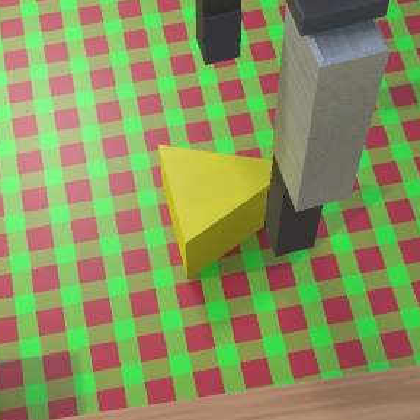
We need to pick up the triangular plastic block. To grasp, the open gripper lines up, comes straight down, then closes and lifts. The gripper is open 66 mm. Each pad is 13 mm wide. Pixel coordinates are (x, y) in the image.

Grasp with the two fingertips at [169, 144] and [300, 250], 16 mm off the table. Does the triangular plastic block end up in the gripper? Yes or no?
Yes
